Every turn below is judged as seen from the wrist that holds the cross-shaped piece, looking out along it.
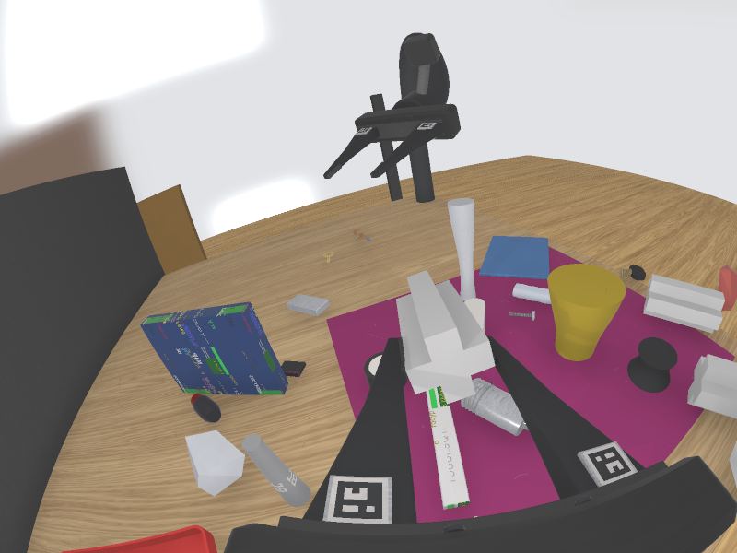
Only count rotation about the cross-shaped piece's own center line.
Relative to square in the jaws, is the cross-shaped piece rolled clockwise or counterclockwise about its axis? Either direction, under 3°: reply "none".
counterclockwise

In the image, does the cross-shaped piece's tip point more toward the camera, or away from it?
away

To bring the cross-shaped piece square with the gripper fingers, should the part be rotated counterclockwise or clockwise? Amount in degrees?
clockwise, 21°
